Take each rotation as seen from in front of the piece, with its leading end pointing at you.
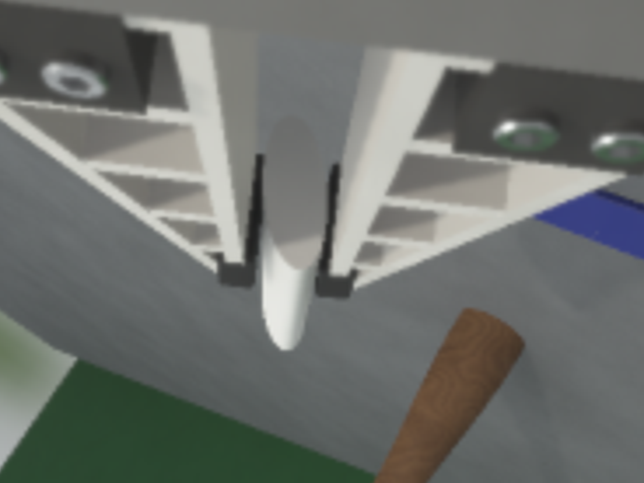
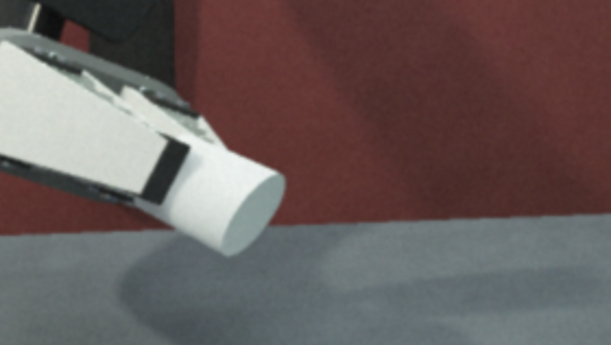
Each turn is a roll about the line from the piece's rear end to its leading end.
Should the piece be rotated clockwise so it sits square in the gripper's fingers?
no
